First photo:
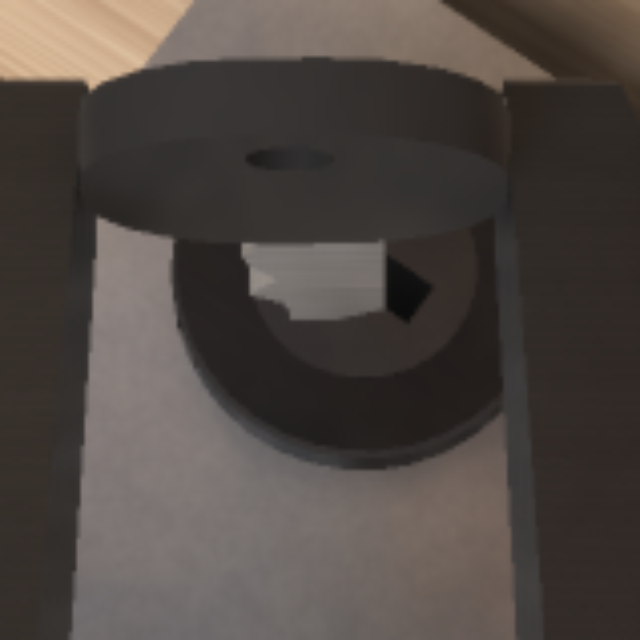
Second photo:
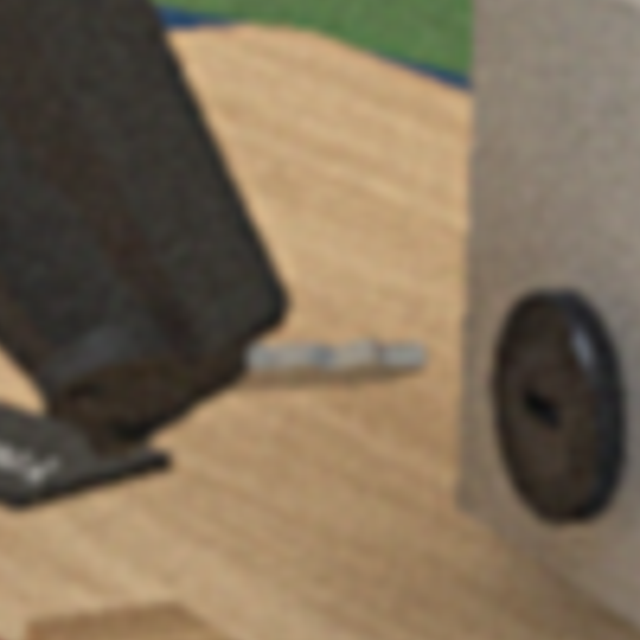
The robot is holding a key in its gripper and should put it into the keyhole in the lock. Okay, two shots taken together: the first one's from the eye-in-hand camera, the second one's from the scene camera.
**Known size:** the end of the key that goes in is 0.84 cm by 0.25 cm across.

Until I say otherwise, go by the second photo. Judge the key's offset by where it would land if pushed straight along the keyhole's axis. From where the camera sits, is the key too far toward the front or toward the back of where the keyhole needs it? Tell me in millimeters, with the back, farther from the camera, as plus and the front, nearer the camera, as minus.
-1.3 mm
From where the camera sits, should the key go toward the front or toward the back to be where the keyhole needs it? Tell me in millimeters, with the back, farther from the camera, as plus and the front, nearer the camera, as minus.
+1.3 mm
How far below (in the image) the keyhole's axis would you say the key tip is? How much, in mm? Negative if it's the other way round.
-6.5
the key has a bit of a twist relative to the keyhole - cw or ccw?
ccw
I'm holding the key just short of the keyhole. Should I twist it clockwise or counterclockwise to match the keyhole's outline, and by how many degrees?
Clockwise, 35 degrees.
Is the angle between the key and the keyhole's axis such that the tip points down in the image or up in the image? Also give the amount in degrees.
down, 3°
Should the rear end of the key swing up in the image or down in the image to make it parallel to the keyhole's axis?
down
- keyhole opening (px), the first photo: (363, 265)
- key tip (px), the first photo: (312, 299)
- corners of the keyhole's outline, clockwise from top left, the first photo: (319, 208), (434, 286), (407, 324), (292, 244)
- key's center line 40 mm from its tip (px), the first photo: (287, 101)
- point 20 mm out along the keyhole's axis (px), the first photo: (369, 170)
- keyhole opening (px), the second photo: (541, 408)
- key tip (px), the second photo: (420, 357)
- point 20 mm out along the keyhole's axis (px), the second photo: (365, 427)
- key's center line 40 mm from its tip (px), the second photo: (57, 376)
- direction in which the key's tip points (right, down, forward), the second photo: [0.87, 0.01, 0.49]
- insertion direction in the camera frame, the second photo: [0.88, -0.03, 0.48]
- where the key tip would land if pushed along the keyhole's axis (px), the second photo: (540, 344)
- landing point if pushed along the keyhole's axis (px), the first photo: (312, 355)
